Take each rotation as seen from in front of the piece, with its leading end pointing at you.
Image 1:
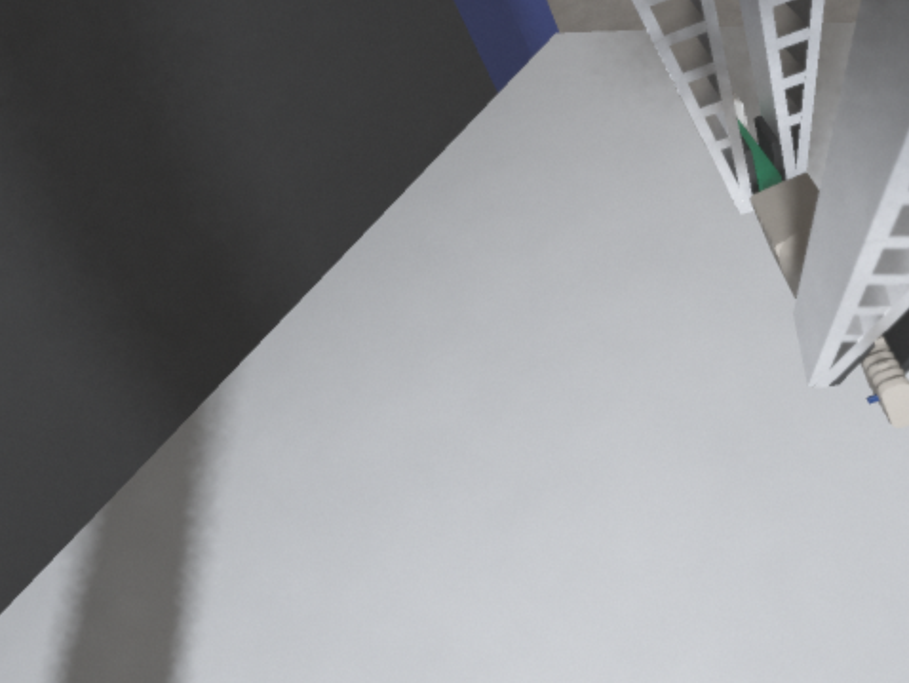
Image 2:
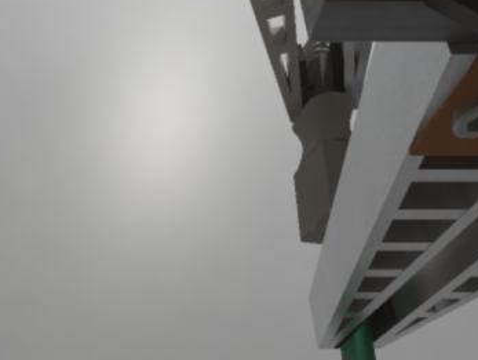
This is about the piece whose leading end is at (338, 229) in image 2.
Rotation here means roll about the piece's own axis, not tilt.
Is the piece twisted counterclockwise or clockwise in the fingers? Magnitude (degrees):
28.1° clockwise
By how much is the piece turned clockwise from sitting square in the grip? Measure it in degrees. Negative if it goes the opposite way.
28.1
